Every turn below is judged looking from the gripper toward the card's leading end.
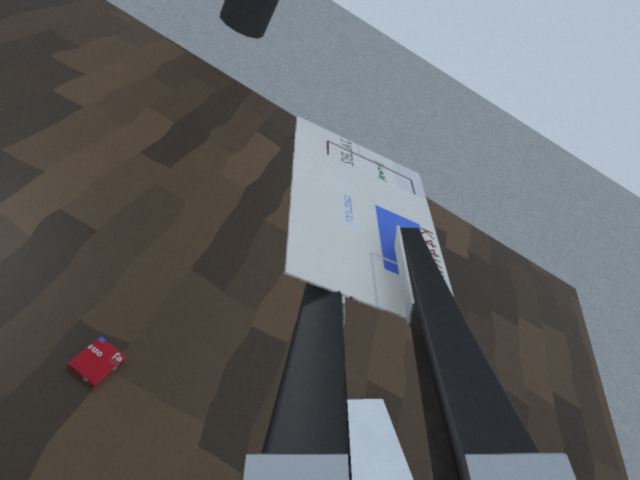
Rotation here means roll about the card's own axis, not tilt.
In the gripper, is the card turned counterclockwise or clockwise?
Clockwise
